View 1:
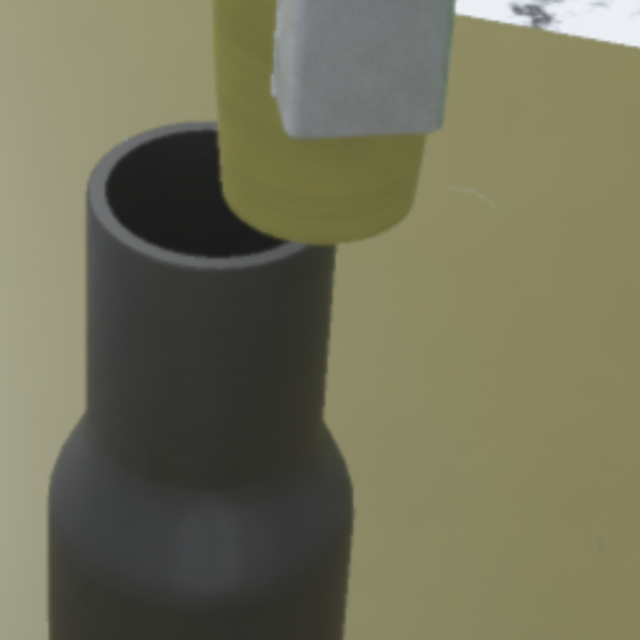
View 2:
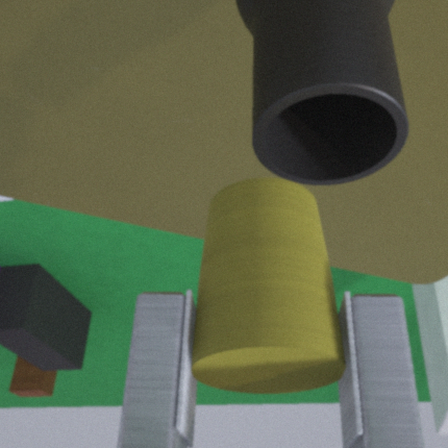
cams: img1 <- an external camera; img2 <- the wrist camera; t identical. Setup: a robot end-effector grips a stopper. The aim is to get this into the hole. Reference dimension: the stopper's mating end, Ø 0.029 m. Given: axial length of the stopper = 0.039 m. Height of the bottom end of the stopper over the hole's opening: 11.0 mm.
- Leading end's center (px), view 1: (319, 188)
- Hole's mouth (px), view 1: (213, 192)
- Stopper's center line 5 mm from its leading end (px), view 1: (320, 156)
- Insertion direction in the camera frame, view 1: [-0.08, 0.75, 0.65]
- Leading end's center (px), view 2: (262, 210)
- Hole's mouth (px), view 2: (328, 141)
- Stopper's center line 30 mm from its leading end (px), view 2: (266, 330)
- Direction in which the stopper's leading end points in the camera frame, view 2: [0.01, -0.84, 0.54]
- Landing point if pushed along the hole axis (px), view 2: (262, 173)
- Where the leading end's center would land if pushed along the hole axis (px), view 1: (314, 254)
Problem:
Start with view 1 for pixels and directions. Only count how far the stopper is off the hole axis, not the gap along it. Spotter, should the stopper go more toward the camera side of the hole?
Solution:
No
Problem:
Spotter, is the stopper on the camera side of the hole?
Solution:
Yes
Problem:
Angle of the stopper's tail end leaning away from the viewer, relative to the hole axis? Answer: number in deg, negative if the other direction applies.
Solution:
+1.6
